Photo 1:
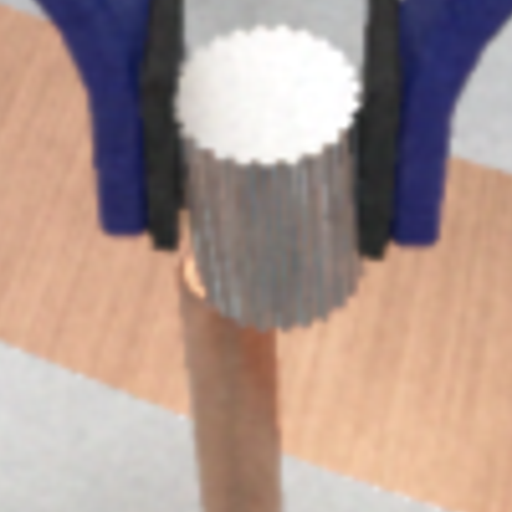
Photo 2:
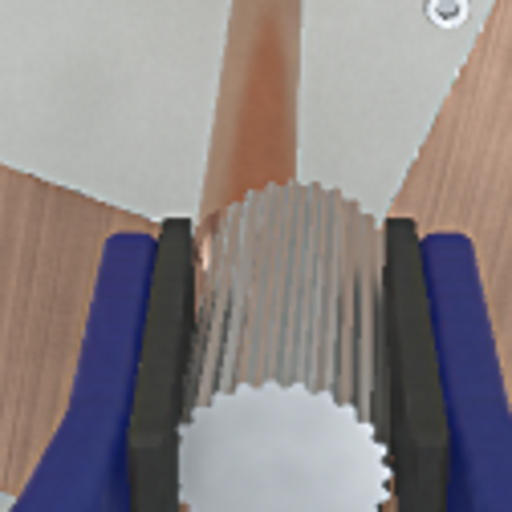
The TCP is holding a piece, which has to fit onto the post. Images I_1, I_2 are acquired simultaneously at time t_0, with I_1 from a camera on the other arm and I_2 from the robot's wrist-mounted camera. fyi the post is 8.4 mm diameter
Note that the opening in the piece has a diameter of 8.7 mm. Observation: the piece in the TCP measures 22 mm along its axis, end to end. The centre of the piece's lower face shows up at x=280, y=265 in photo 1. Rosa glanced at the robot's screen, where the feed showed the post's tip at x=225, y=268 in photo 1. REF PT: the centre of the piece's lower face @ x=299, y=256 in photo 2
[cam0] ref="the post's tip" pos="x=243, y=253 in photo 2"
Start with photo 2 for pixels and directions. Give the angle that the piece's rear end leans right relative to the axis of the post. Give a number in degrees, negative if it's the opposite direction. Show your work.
Leading end at x=299, y=256
20 mm back along its center line: x=281, y=453
If it were straight, that would be at x=294, y=455
The difference has a component of 13.5 px left
At about 15.21 px/mm, that's 13.5 / 15.21 = 0.9 mm
Its rear end leans asin(0.9 / 20) = 3° that way, so its leading end points right
Answer: -3

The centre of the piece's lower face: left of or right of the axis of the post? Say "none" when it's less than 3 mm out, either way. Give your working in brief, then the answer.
Leading end at x=299, y=256, post at x=243, y=253
Gap along the axis ≈ 0.5 mm
Pushed straight on, it lands at x=299, y=252
Its miss has a component of 56.6 px right
Scale that way ≈ 12.22 px/mm
Offset = 56.6 / 12.22 = 4.6 mm
Answer: Right

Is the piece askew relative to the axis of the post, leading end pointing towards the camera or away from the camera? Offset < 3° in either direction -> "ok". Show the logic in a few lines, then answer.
Leading end at x=299, y=256
20 mm back along its center line: x=281, y=453
If it were straight, that would be at x=294, y=455
The difference has a component of 0.5 px towards the camera
At about 12.42 px/mm, that's 0.5 / 12.42 = 0.0 mm
Its rear end leans asin(0.0 / 20) = 0° that way
Answer: ok
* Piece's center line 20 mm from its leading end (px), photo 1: x=265, y=108
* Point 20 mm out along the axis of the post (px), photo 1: x=215, y=113
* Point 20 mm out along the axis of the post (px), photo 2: x=224, y=450
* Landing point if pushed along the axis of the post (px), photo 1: x=280, y=268

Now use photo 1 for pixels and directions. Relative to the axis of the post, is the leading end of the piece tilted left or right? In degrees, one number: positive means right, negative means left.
3
